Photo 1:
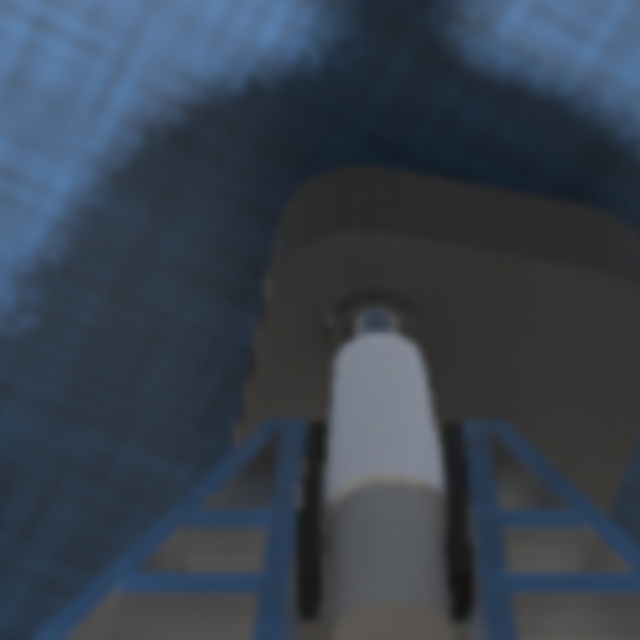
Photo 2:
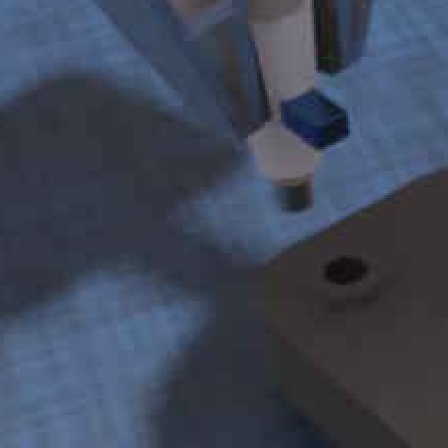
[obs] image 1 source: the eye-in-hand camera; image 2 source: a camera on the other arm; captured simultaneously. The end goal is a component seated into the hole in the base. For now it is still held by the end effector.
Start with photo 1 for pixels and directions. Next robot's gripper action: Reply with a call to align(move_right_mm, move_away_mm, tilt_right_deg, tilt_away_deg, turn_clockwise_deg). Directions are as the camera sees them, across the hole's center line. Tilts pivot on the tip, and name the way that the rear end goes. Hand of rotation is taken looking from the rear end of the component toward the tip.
align(-0.1, 7.3, -2, -1, 0)
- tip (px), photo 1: [377, 328]
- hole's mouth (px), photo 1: [375, 345]
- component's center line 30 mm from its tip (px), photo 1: [388, 550]
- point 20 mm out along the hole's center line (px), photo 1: [374, 470]
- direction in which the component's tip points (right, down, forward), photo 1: [-0.03, -0.56, 0.83]
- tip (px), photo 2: [294, 201]
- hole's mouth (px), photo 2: [345, 270]
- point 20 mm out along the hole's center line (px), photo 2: [320, 137]
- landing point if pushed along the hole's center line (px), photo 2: [304, 249]
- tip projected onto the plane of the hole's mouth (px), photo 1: [377, 285]
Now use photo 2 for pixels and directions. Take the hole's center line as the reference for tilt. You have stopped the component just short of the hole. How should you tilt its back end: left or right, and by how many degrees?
Left, 2°
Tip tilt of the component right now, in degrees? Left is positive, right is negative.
+2°
